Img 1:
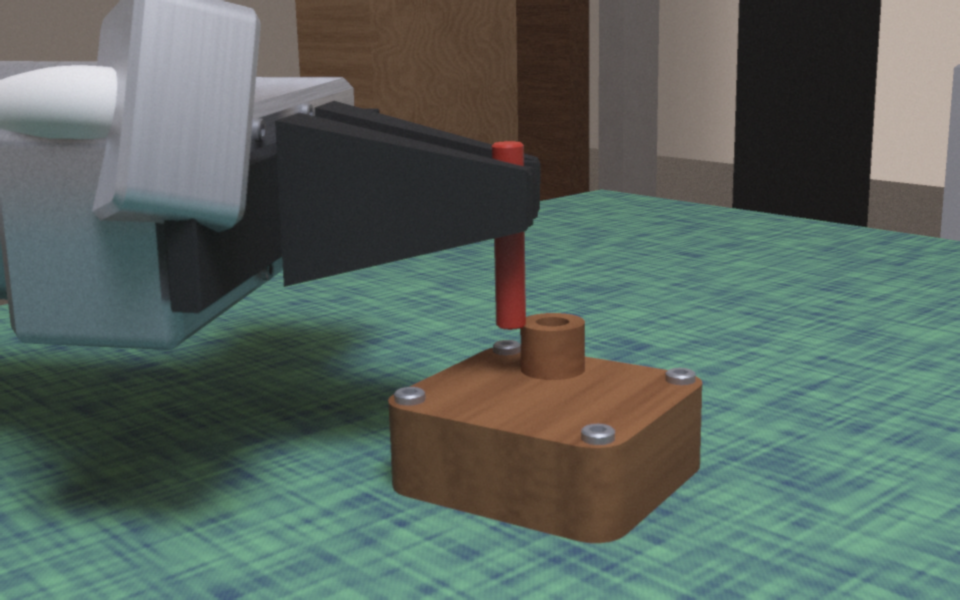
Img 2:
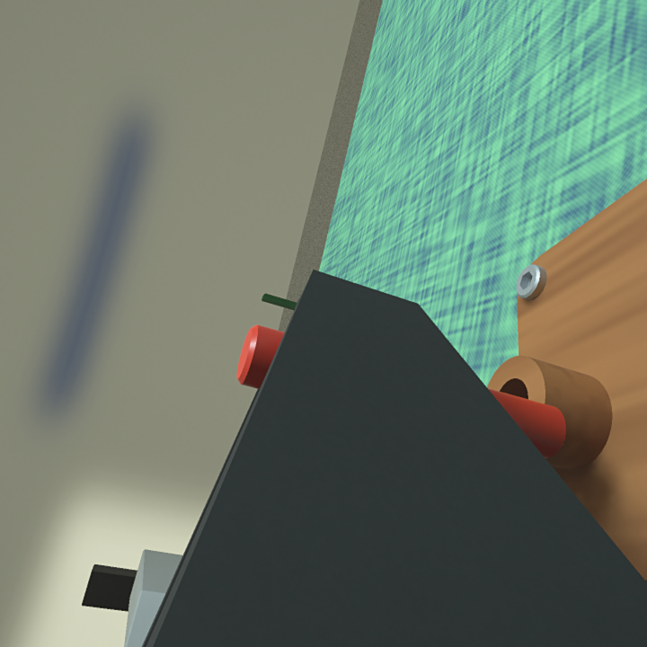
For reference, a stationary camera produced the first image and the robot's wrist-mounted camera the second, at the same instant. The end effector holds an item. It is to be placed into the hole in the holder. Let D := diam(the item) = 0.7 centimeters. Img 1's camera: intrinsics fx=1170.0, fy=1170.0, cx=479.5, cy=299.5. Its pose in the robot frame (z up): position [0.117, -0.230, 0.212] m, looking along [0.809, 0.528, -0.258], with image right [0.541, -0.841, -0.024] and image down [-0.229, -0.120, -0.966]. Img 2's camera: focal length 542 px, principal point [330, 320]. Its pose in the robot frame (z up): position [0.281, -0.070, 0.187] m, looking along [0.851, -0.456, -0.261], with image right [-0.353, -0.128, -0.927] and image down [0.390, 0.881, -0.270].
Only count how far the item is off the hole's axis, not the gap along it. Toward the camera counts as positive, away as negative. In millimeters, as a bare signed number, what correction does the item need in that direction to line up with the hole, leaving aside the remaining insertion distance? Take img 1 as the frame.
-3.9

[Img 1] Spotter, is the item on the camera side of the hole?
Yes

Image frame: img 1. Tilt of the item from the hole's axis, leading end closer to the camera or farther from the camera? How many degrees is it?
0 degrees

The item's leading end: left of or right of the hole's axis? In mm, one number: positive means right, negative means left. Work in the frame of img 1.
-9.7

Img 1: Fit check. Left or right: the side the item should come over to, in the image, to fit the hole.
Right
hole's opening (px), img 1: [552, 321]
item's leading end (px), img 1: [511, 326]
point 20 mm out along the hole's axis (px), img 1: [551, 238]
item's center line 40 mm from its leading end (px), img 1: [507, 153]
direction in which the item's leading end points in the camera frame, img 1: [0.03, 0.97, 0.26]
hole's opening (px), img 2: [510, 403]
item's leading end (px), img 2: [550, 432]
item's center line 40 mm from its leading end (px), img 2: [263, 358]
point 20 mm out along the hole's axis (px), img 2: [393, 371]
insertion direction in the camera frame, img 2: [0.93, 0.27, 0.26]
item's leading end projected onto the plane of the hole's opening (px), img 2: [551, 432]
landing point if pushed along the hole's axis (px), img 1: [511, 326]
